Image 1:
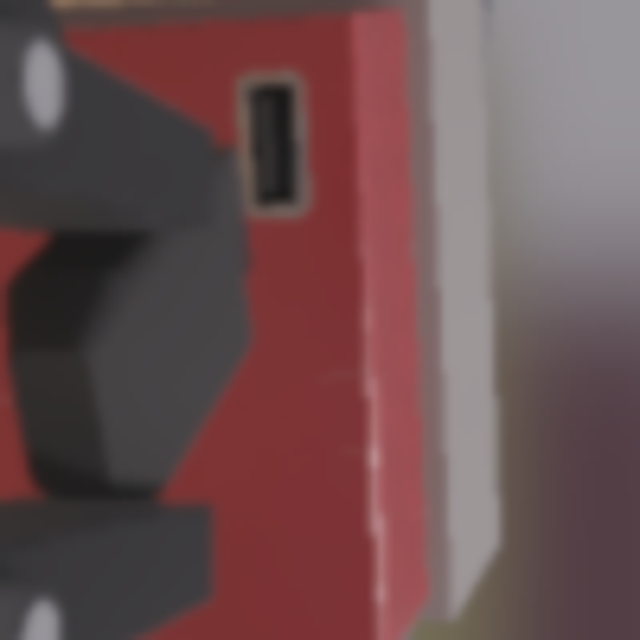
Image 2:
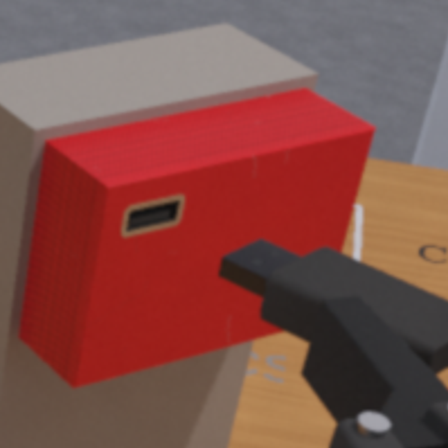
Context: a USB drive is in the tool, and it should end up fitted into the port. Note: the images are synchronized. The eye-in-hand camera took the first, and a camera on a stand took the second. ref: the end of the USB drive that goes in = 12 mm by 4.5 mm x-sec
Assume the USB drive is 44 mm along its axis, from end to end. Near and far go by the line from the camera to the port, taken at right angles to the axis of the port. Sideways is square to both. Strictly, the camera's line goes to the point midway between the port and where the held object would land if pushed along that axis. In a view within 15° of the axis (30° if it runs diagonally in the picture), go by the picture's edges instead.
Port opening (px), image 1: (273, 145)
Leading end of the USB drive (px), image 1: (222, 206)
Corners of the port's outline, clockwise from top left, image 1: (247, 85), (292, 83), (299, 205), (254, 206)
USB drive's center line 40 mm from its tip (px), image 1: (76, 401)
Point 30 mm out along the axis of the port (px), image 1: (174, 177)
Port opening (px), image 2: (152, 215)
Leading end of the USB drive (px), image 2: (239, 256)
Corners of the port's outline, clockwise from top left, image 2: (129, 210), (180, 199), (176, 220), (125, 232)
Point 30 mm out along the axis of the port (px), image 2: (250, 287)
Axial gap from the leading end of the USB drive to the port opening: 21.9 mm
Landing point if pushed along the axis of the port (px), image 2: (168, 205)
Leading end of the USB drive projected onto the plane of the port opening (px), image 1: (289, 179)

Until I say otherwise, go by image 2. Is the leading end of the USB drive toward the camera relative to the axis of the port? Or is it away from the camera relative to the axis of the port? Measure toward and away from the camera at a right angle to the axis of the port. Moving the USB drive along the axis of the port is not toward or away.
Away

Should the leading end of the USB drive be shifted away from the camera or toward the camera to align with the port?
Toward

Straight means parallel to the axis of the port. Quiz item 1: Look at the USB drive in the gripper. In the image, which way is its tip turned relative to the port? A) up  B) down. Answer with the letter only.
B

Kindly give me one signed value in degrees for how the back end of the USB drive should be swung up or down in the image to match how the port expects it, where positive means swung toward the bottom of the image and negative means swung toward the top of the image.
+9°

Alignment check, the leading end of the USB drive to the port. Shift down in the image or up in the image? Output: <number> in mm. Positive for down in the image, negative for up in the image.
3.3

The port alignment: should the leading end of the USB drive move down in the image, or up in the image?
Down

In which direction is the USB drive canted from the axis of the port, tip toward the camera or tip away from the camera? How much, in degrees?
Toward, 10°

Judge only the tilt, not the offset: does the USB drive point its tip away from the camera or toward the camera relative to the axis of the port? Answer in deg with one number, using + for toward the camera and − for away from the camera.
10
